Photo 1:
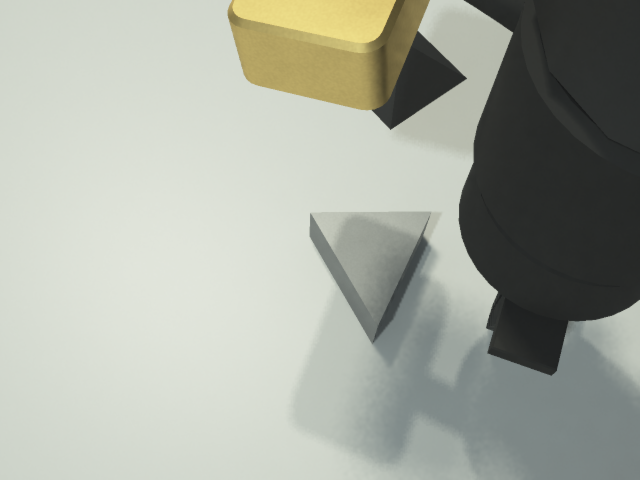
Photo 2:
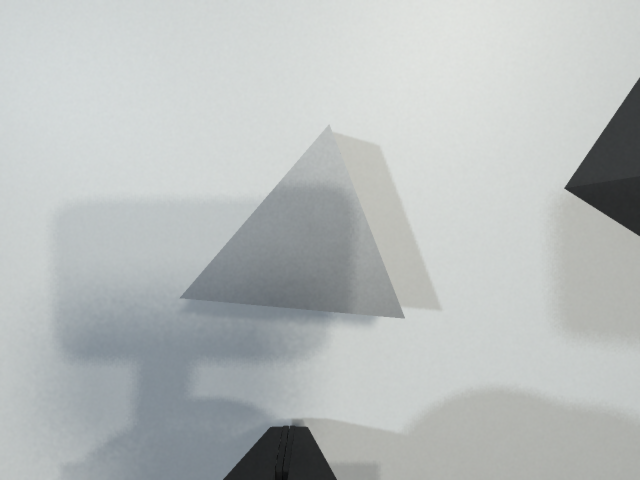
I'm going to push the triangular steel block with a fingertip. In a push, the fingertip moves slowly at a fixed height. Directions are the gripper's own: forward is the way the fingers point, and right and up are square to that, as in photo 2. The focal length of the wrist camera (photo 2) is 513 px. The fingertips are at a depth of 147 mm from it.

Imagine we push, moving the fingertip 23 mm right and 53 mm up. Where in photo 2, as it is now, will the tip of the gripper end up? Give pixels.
(370, 249)

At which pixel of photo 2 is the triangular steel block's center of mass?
(306, 242)

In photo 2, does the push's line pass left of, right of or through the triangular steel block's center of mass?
Right of it

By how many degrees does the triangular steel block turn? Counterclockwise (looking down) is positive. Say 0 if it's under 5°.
28

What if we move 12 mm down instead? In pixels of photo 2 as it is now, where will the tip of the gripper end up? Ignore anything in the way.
(290, 469)
